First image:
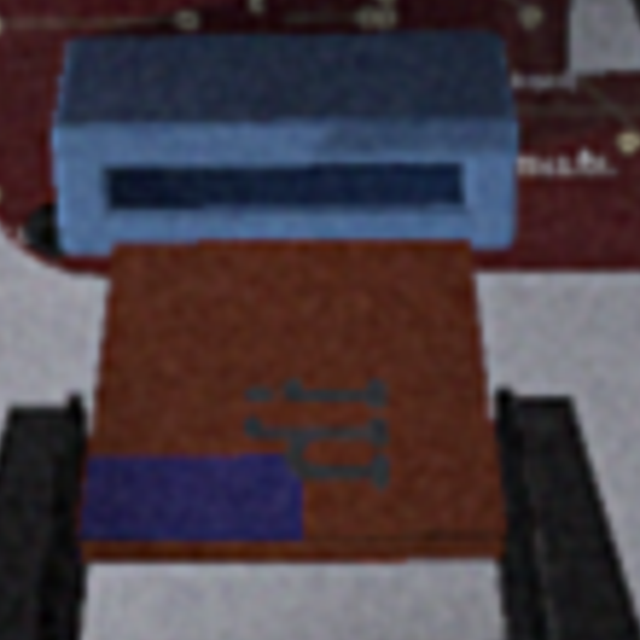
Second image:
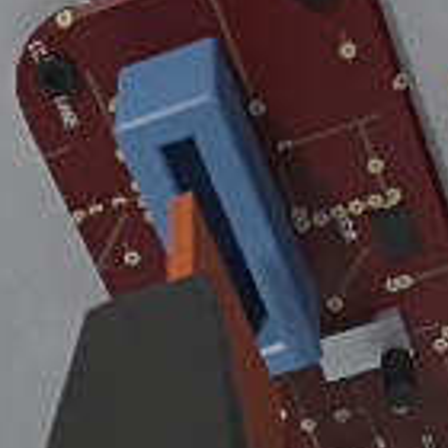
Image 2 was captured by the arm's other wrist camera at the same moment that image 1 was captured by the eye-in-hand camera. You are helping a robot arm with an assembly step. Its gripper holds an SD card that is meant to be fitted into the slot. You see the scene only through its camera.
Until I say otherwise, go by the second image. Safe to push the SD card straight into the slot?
Yes. It's lined up and straight, so slide it straight in.
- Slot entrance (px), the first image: (286, 189)
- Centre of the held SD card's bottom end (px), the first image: (291, 250)
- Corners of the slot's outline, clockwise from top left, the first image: (105, 170), (466, 165), (465, 208), (108, 212)
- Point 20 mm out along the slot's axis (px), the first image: (287, 349)
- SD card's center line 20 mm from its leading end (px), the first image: (291, 425)
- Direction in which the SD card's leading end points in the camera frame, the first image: [0.04, -0.53, 0.85]
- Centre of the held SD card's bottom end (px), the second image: (226, 298)
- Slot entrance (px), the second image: (222, 250)
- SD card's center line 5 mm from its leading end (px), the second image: (227, 327)
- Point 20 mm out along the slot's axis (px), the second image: (225, 364)
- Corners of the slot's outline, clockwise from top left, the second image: (159, 149), (193, 137), (281, 345), (249, 355)
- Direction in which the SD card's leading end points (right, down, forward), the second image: [0.03, -0.52, 0.85]
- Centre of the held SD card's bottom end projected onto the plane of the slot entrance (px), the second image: (225, 253)
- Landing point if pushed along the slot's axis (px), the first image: (291, 187)

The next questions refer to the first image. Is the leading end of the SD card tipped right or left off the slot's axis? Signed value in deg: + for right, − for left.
0
